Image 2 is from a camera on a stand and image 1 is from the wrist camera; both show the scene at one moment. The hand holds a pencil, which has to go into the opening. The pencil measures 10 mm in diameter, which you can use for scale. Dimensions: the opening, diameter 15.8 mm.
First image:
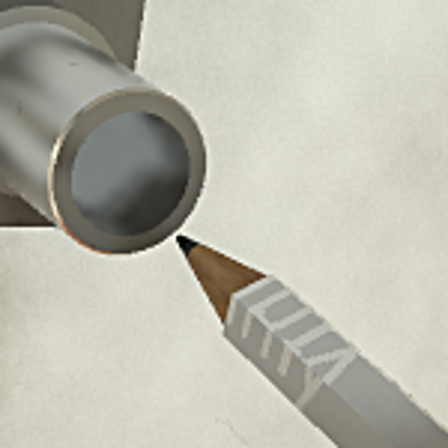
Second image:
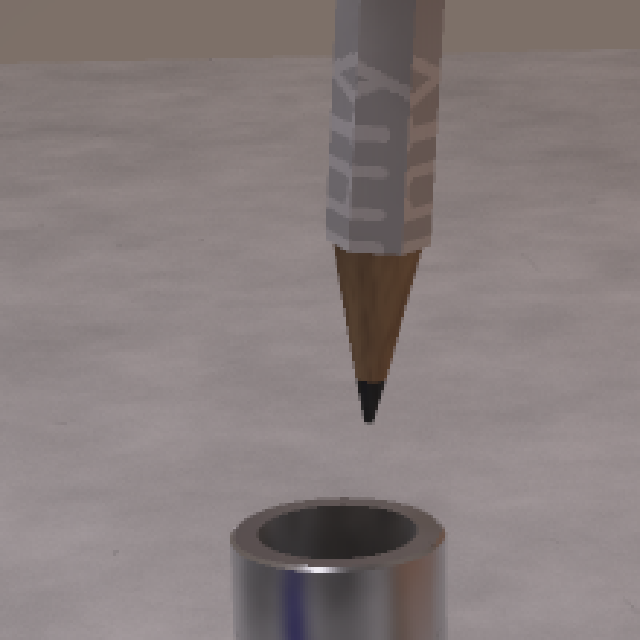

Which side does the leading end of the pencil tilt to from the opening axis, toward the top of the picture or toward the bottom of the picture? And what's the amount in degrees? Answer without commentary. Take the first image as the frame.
4° up
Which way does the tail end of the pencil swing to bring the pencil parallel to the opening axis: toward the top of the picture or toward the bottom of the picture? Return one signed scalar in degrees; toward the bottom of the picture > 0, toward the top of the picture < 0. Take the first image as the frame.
-4
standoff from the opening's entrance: 11.1 mm
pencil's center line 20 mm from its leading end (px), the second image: (378, 220)
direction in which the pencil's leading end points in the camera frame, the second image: [-0.05, 0.95, 0.32]
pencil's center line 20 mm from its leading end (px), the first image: (270, 323)
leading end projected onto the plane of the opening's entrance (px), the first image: (130, 201)
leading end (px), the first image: (179, 238)
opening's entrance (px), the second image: (337, 531)
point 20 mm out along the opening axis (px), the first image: (224, 243)
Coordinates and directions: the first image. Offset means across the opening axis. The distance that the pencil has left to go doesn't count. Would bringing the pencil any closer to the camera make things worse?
No
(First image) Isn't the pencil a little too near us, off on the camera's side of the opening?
No
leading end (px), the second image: (368, 421)
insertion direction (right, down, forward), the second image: [0.02, 0.96, 0.29]
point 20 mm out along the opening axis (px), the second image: (332, 333)
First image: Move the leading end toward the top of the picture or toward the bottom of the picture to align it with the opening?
up
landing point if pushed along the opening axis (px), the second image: (371, 530)
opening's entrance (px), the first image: (132, 175)
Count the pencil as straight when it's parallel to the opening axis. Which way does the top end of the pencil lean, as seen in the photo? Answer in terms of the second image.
Right
